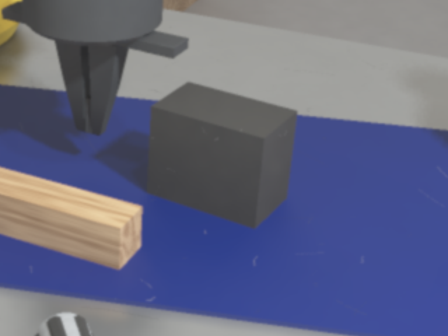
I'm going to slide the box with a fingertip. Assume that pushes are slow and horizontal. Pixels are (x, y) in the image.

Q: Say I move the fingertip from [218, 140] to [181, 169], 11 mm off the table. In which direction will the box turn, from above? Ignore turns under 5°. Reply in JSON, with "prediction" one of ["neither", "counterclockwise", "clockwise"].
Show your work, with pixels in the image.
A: In the image, it goes mostly left.
The center of mass is at [220, 153]. Projected to the push's height, it's at [218, 176].
The push's line passes above the center of mass.
Pushing left, above the center of mass, turns it counterclockwise.
Answer: {"prediction": "counterclockwise"}
